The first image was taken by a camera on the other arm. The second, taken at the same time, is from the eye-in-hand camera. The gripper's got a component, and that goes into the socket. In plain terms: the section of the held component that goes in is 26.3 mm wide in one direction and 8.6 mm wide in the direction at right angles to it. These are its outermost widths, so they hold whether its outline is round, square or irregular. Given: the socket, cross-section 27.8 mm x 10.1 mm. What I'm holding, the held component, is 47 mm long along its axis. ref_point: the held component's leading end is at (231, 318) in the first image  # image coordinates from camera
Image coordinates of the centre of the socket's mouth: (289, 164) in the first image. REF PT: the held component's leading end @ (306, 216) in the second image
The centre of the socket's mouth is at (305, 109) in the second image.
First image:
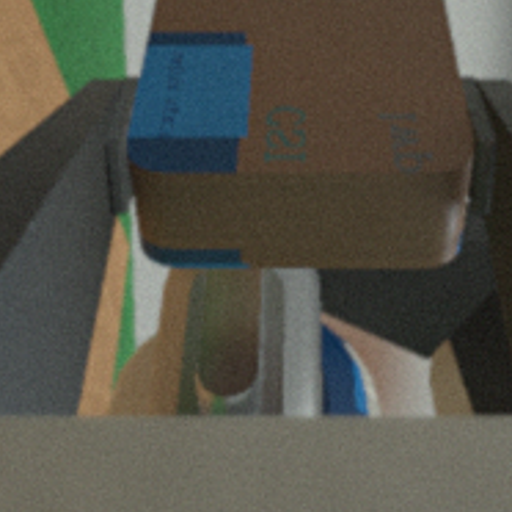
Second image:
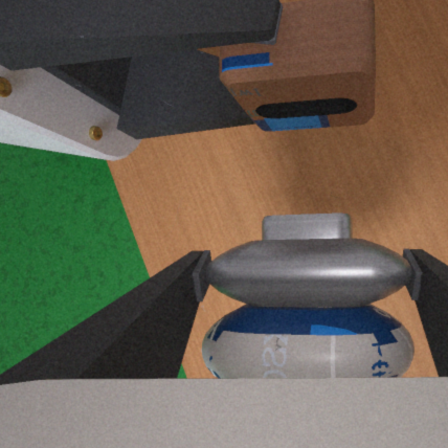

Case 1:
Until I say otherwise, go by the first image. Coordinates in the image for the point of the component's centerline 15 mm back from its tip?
(235, 381)
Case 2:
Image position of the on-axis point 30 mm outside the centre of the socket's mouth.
(290, 318)
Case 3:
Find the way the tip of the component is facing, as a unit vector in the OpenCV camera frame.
[0.00, -0.79, -0.61]
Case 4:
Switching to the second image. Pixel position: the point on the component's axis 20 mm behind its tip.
(307, 285)
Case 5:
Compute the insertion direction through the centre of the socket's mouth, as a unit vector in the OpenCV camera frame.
[-0.01, -1.00, 0.07]
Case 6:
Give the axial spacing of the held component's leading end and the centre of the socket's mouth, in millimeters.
28
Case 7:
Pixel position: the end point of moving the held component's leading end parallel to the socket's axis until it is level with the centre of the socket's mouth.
(305, 121)
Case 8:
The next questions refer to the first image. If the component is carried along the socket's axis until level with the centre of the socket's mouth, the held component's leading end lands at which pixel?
(221, 172)
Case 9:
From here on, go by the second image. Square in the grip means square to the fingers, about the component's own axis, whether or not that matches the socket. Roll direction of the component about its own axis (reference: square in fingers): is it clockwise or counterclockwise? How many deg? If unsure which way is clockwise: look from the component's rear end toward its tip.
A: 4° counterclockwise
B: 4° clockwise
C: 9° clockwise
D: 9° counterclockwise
D
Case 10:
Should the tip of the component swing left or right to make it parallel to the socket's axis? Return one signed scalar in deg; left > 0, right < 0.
0
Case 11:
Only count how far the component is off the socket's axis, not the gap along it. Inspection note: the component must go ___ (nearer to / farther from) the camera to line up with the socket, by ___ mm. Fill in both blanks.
Nearer to, 8 mm
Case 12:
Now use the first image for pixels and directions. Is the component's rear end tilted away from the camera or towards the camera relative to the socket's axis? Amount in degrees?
0°
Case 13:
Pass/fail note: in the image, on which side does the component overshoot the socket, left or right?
Left
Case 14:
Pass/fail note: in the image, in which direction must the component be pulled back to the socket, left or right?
Right
